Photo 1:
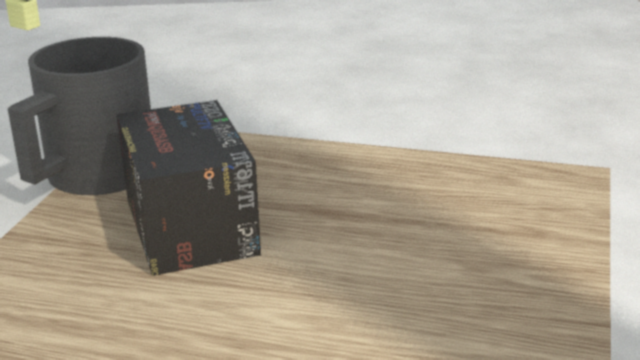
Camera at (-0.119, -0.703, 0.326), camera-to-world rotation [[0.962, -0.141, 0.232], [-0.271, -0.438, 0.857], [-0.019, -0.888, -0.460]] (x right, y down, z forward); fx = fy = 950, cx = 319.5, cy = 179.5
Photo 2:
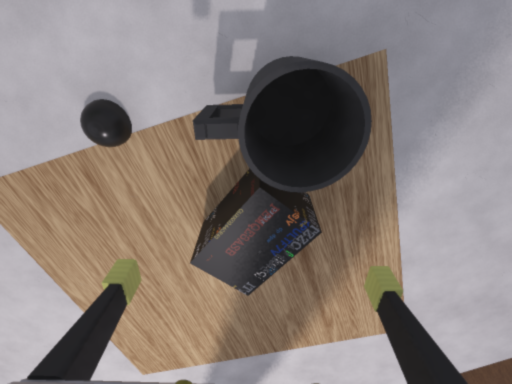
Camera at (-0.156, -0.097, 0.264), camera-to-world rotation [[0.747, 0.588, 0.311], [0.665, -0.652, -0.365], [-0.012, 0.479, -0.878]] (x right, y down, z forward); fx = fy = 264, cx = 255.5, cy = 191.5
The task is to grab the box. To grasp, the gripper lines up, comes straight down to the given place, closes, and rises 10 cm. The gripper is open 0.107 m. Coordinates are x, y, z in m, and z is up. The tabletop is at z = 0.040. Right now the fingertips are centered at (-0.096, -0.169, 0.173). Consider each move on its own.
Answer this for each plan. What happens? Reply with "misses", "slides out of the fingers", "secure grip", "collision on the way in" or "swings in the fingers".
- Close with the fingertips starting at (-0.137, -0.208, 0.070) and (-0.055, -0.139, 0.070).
slides out of the fingers
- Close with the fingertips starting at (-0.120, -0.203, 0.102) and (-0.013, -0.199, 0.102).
misses
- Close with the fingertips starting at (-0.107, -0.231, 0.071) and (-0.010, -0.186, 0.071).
secure grip
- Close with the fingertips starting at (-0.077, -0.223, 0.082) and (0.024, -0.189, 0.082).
collision on the way in
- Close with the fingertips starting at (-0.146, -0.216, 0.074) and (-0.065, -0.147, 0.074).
slides out of the fingers
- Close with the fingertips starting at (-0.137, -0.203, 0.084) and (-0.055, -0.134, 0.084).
slides out of the fingers
